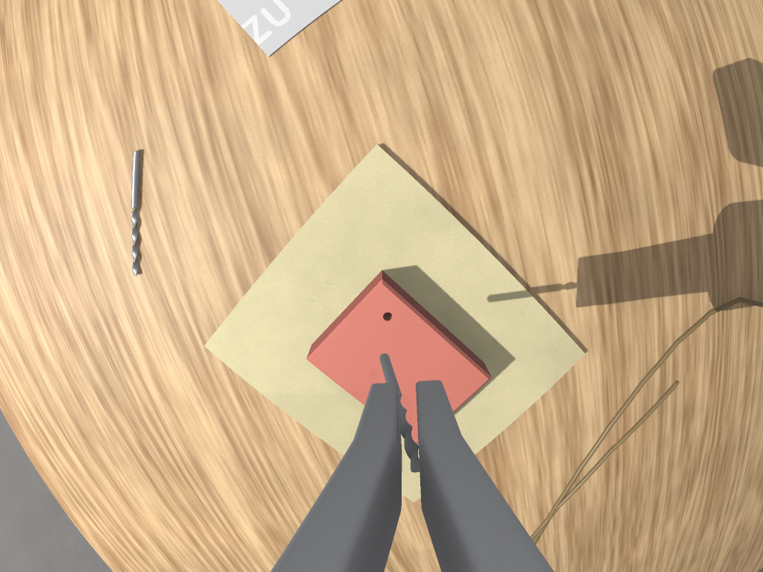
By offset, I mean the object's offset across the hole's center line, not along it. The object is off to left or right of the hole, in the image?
Left
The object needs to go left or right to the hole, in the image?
Right
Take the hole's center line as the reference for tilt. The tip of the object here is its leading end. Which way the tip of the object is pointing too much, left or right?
It points too much to the left.
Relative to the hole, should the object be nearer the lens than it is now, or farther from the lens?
Nearer
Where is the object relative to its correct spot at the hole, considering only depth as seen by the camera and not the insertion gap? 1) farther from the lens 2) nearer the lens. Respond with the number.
1
